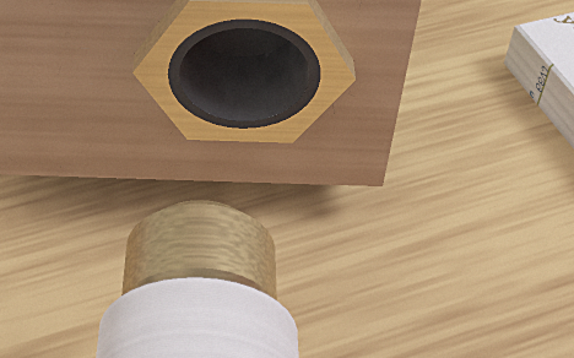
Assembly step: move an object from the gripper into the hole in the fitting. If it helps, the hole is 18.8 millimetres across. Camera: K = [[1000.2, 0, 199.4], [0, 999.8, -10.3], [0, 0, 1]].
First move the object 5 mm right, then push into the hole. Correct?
Yes. It's already straight, so go ahead.
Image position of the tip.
(201,232)
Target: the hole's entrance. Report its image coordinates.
(244,76)
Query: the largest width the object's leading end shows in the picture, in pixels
102 px
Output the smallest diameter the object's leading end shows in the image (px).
63 px
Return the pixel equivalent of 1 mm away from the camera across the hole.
5.0
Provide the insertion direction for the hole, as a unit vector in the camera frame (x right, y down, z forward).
[0.03, -0.64, 0.77]
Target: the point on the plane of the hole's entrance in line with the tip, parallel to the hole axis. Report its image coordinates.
(206,75)
